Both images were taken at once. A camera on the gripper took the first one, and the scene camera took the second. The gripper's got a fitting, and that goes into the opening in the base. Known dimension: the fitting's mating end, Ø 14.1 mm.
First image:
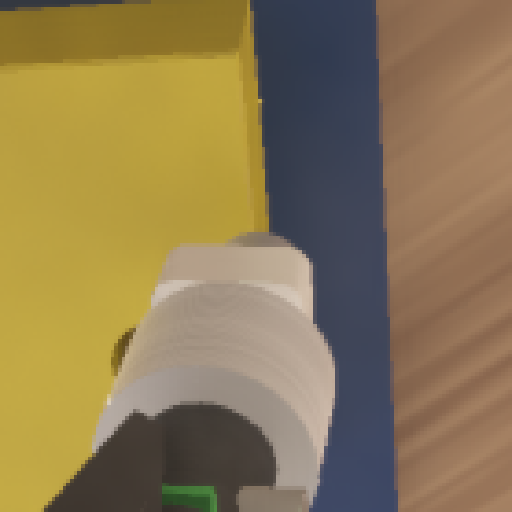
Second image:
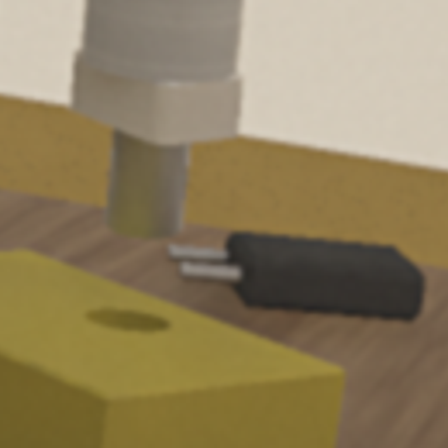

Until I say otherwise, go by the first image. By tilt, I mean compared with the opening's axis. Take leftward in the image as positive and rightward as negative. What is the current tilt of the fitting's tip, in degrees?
-4°
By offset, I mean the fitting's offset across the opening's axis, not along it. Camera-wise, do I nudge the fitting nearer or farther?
farther
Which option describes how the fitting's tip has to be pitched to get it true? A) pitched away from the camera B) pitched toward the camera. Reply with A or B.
A
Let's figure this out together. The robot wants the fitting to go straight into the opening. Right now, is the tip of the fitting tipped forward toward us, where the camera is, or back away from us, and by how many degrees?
Forward toward us, 4 degrees.
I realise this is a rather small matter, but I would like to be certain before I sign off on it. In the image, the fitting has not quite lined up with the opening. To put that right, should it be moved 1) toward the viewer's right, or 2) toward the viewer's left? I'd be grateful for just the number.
2
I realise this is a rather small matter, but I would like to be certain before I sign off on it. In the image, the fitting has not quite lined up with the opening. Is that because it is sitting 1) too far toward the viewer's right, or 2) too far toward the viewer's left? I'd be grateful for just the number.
1
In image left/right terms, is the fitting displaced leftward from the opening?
No
